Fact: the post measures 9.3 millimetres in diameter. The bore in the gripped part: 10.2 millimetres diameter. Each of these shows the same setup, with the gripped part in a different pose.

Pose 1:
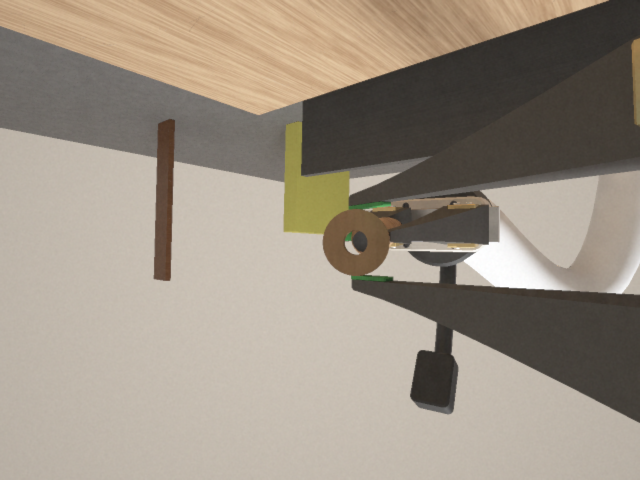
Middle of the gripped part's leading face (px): (356, 242)
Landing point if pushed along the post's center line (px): (357, 242)
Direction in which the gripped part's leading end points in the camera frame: [0.22, -0.01, 0.98]

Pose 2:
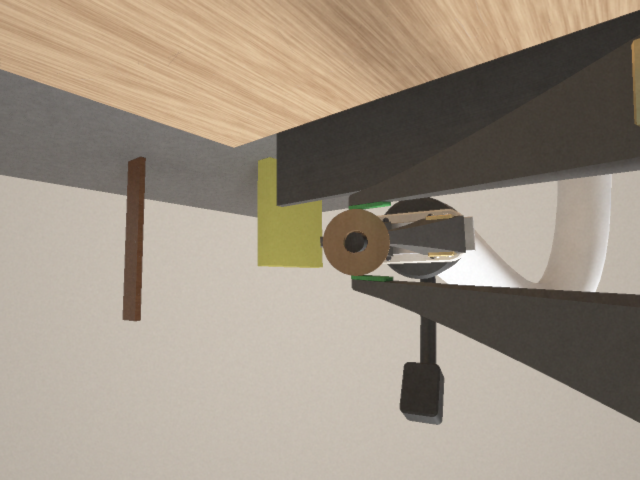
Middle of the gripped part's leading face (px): (356, 242)
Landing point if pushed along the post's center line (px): (359, 242)
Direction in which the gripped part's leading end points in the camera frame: [0.20, 0.05, 0.98]

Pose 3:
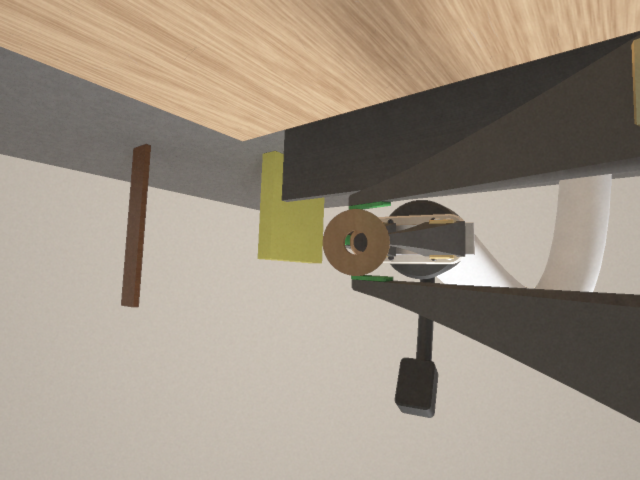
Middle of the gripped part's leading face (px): (356, 242)
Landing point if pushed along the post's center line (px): (362, 242)
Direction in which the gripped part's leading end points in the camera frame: [0.22, -0.01, 0.98]

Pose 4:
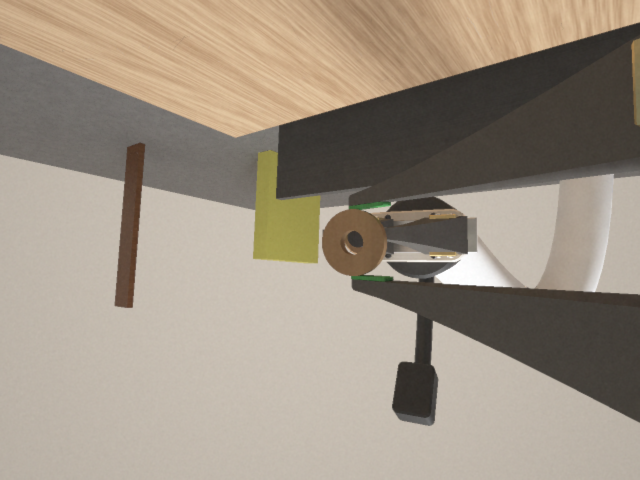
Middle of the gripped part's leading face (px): (355, 242)
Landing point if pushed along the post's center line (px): (357, 242)
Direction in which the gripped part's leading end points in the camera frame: [0.46, -0.01, 0.89]
